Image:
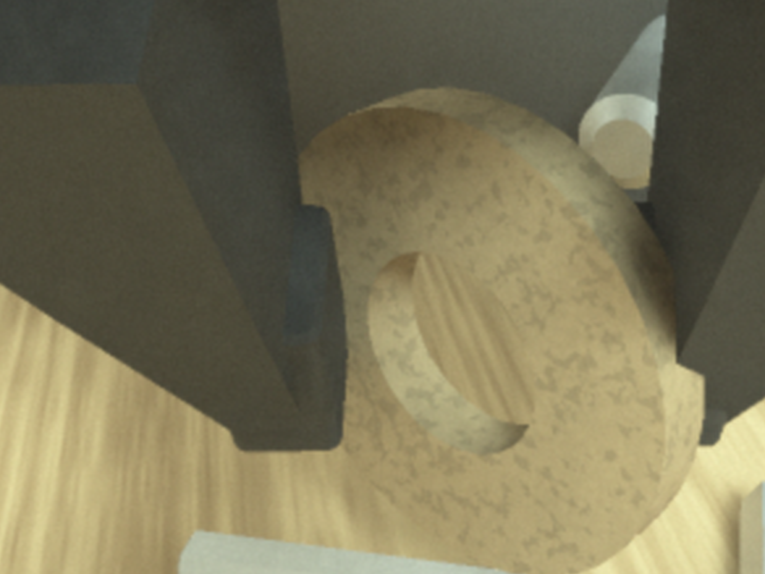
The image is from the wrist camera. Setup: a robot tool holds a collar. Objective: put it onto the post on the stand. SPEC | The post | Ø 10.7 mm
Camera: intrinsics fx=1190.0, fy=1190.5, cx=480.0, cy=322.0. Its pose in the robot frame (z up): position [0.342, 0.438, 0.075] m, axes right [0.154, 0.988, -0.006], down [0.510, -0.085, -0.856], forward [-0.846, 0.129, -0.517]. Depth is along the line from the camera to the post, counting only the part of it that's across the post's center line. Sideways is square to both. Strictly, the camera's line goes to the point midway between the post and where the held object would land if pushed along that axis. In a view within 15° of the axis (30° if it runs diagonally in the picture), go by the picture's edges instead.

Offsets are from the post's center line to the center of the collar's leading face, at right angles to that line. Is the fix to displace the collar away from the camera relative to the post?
Yes
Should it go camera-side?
No.
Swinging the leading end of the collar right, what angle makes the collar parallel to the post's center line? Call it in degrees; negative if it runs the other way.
-19.5
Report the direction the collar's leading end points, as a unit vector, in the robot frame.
[-0.66, 0.75, 0.00]
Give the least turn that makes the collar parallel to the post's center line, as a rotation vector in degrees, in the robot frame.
[0, 0, 22]
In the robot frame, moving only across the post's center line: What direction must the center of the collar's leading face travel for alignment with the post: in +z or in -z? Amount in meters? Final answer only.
0.0042 m -z
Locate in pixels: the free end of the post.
(623, 149)
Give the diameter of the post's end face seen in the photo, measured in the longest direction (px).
64
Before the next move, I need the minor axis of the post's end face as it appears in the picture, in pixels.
58
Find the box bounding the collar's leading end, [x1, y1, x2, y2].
[320, 88, 705, 541]
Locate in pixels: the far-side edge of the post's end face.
(608, 174)
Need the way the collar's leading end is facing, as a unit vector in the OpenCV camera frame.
[0.64, -0.40, 0.66]
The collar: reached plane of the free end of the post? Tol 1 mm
no
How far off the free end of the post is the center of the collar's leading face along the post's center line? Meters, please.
0.0449 m
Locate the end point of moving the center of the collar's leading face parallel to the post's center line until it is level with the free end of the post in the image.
(625, 111)
